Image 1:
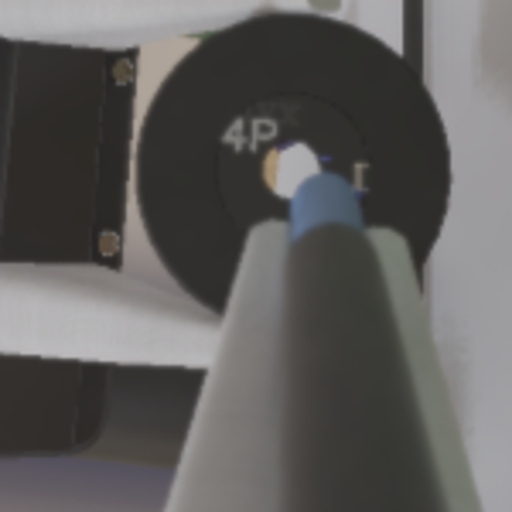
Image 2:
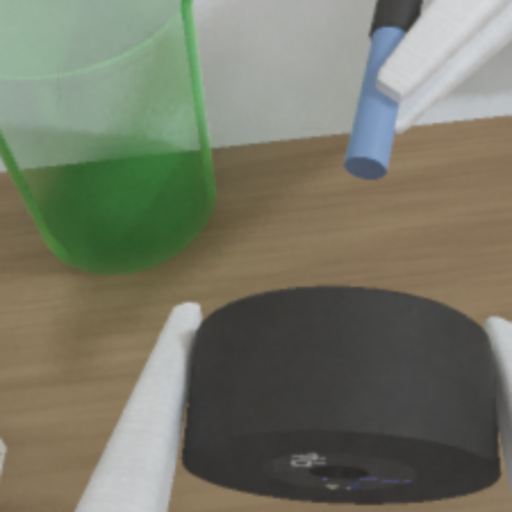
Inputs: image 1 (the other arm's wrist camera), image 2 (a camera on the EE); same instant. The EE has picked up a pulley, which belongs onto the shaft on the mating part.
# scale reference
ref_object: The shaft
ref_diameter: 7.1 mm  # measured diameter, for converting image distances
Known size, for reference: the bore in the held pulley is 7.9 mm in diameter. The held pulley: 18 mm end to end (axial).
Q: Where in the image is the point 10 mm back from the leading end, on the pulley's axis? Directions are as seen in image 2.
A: (340, 412)
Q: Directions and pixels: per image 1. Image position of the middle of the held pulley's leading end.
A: (292, 170)
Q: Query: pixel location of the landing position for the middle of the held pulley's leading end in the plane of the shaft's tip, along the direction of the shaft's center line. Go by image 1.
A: (292, 220)
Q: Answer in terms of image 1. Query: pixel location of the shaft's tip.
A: (324, 205)
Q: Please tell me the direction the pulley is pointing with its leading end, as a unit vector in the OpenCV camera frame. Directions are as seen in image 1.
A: [-0.01, -0.16, -0.99]
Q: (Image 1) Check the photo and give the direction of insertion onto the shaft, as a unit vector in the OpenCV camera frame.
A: [-0.02, 0.01, -1.00]
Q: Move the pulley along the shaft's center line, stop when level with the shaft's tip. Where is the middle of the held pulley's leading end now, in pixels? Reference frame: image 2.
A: (378, 160)
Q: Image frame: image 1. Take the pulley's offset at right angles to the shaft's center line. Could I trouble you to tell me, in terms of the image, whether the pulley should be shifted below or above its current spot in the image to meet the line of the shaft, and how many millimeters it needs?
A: Above, 1.6 mm
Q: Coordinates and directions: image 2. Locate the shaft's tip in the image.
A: (365, 168)
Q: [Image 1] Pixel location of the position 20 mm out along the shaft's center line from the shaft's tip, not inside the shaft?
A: (320, 172)
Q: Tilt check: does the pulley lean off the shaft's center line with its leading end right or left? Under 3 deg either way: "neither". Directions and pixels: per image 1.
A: neither
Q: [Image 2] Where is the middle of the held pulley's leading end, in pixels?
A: (341, 341)
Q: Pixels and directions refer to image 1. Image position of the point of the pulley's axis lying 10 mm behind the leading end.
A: (291, 170)
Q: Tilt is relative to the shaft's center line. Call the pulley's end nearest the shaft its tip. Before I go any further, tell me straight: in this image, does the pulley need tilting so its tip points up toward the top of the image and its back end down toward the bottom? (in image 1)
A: No
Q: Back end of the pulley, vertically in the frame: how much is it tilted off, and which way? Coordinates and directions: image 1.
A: 10°, down
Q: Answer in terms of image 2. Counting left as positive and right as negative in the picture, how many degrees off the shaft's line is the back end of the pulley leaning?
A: -10°
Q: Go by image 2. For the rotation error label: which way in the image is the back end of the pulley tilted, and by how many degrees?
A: Right, 10°
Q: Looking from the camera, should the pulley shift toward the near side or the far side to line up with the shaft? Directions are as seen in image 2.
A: Far side
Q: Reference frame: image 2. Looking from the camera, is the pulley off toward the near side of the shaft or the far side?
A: Near side
